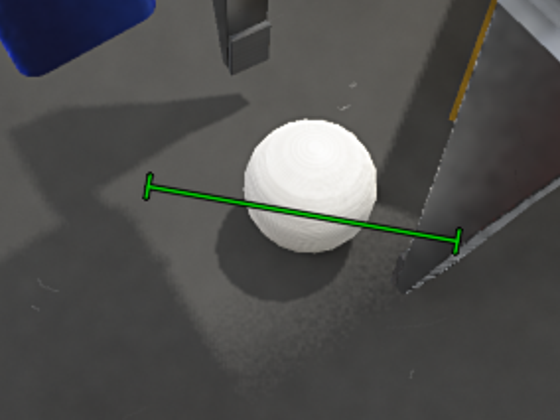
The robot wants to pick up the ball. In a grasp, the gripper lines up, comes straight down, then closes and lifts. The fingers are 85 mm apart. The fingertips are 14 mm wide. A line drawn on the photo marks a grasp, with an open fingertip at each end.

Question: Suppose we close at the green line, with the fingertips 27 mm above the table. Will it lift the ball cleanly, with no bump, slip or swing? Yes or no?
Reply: No
